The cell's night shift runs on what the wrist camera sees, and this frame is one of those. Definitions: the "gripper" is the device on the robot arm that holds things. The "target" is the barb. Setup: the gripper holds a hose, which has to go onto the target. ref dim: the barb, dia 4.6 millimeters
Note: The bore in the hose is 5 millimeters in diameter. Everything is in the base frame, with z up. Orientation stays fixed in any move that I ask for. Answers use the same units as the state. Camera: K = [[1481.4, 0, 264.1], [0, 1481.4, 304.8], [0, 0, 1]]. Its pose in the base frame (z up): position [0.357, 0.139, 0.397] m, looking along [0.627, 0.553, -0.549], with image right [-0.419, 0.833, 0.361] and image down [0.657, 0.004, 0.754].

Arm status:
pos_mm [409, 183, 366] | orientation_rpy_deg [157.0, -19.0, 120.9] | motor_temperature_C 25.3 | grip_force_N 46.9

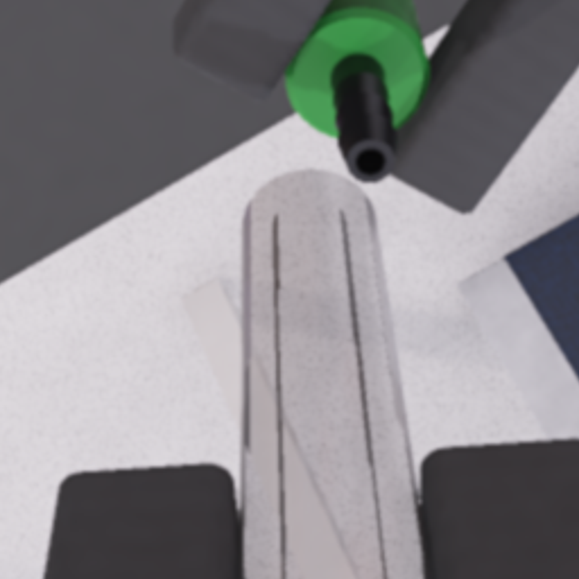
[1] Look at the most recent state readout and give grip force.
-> 46.9 N
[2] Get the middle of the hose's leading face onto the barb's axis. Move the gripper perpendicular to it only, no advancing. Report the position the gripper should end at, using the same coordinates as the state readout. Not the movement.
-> [408, 187, 368]
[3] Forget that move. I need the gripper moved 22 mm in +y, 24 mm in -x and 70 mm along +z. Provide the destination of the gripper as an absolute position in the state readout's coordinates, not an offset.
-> [385, 205, 436]
